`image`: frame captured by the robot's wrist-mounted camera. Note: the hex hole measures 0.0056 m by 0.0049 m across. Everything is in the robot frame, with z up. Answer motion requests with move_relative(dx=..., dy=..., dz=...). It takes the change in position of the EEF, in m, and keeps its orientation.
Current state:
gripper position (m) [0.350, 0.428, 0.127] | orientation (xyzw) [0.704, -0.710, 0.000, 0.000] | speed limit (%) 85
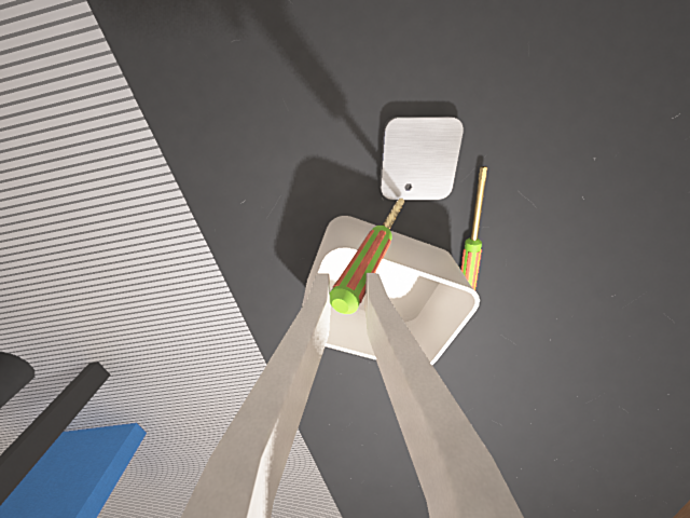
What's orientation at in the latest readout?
[0.704, -0.710, 0.000, 0.000]
